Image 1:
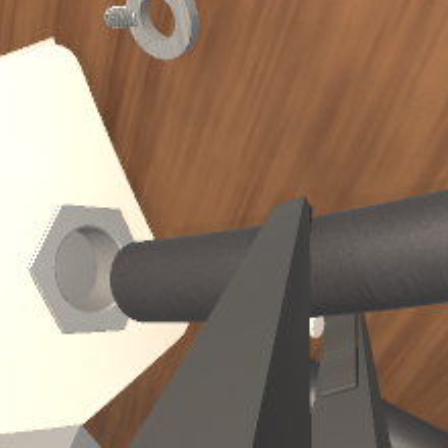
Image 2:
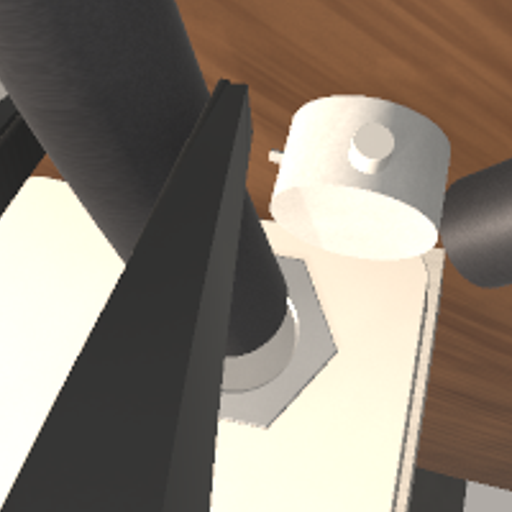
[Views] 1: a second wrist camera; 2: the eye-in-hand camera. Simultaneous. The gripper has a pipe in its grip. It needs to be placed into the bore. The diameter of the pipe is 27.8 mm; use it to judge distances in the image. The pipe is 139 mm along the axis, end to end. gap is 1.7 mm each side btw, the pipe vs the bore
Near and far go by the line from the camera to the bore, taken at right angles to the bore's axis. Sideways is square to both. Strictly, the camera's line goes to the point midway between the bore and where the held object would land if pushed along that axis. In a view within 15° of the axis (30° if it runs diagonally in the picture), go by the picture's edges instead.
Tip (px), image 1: (142, 282)
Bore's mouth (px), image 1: (92, 269)
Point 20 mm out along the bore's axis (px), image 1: (127, 272)
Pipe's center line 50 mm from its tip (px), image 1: (258, 273)
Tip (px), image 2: (228, 300)
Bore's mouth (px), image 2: (234, 331)
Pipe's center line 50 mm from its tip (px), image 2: (164, 189)
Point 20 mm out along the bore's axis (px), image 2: (218, 305)
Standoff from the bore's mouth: 26 mm
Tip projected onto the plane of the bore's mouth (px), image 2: (248, 334)
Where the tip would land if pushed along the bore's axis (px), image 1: (96, 278)
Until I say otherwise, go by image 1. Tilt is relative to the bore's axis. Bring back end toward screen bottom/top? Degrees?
Toward screen bottom, 4°
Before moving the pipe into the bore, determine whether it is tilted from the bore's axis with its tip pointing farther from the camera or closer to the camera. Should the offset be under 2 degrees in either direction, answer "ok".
ok
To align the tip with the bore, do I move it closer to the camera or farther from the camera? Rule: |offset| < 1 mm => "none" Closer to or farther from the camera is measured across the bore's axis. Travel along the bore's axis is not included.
Closer
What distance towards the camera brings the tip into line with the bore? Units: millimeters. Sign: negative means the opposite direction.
2
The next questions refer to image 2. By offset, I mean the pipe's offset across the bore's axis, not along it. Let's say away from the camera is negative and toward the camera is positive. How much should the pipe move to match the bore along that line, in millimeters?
-3 mm
